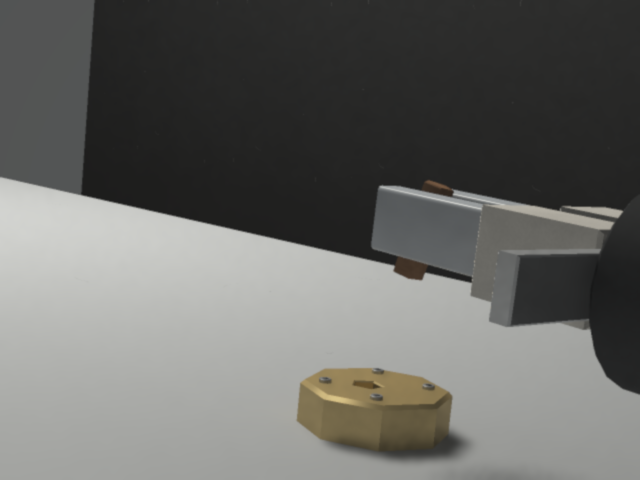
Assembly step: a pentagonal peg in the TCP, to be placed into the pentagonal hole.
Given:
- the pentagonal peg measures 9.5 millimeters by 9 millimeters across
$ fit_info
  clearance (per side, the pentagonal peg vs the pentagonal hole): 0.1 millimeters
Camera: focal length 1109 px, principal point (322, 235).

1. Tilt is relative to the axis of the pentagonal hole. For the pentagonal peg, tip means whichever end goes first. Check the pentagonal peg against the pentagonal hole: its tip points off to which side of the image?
Left

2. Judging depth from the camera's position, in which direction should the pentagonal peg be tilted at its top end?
Away from the camera's position

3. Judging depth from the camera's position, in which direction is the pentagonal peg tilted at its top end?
Toward the camera's position

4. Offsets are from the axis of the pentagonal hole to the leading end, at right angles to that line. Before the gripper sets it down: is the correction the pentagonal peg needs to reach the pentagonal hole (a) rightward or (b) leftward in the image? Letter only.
b

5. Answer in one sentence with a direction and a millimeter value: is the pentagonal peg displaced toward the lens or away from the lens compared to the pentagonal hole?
It is displaced 11.9 mm toward the lens.

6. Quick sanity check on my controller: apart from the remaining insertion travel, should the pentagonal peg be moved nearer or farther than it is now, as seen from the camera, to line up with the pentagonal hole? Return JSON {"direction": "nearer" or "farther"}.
{"direction": "farther"}

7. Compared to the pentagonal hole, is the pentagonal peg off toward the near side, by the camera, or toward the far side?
Toward the near side, 11.9 mm.
